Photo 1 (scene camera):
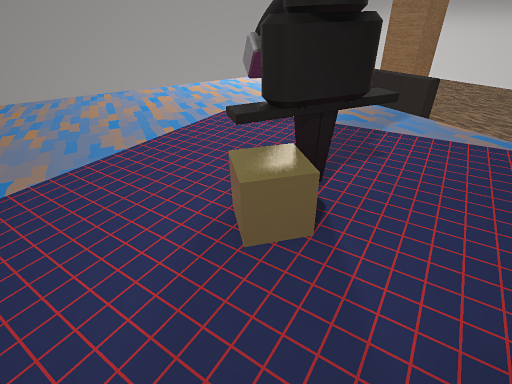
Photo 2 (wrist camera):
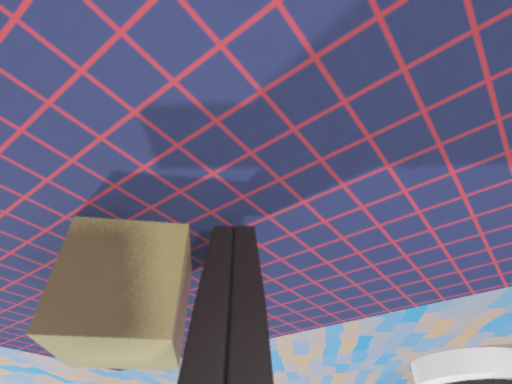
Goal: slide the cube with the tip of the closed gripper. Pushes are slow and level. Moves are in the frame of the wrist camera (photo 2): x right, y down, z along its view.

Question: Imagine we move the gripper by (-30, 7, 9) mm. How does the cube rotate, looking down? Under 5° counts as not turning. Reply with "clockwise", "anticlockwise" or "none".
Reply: anticlockwise

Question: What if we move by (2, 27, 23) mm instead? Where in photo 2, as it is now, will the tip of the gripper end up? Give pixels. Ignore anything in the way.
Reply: (242, 290)
